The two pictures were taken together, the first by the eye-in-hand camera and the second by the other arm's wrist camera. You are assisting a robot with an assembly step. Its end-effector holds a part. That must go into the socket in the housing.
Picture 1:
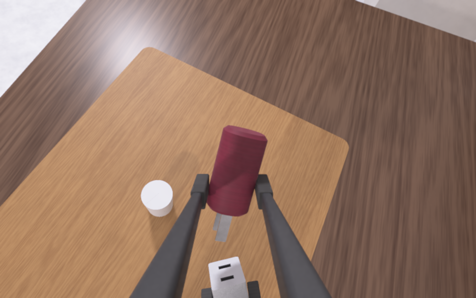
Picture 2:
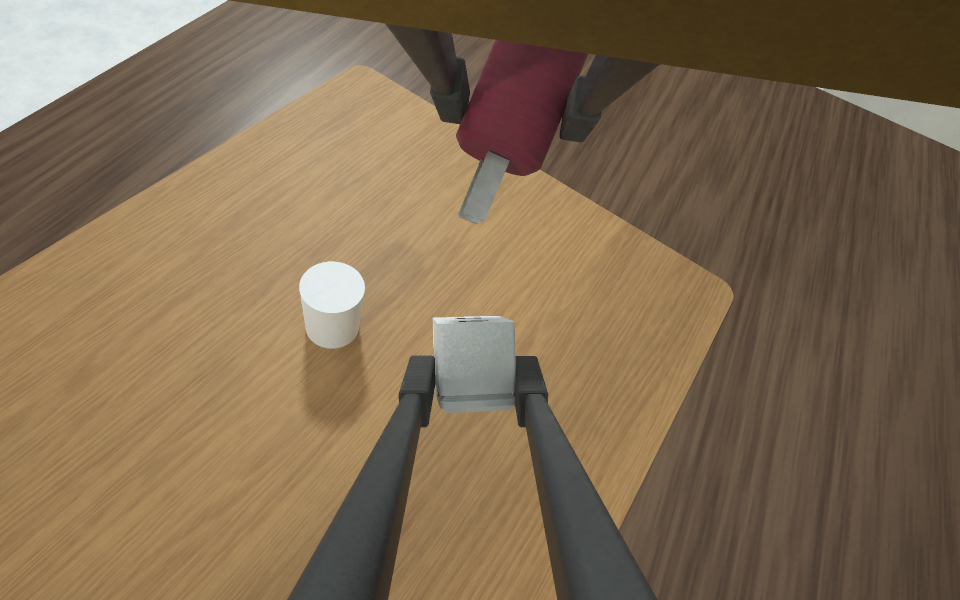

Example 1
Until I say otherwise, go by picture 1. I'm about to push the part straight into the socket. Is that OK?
Not yet. Tilt the part's back end 24° left, pivoting on its tip. Shift the part 5 mm farther from the camera. Then push it straight in.

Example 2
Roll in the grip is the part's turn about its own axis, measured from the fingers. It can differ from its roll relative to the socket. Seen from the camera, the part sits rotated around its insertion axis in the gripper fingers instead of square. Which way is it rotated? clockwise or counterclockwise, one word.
counterclockwise

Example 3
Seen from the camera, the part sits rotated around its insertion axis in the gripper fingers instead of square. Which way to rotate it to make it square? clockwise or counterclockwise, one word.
clockwise
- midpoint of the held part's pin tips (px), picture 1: (218, 235)
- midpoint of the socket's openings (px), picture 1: (225, 272)
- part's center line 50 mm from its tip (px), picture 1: (239, 156)
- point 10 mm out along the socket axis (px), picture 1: (223, 258)
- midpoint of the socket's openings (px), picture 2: (470, 319)
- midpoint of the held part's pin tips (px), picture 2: (470, 219)
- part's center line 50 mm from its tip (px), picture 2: (539, 52)
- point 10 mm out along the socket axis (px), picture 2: (470, 284)
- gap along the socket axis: 28 mm
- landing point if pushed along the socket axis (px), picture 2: (472, 320)
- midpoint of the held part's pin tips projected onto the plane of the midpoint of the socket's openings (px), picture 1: (226, 276)
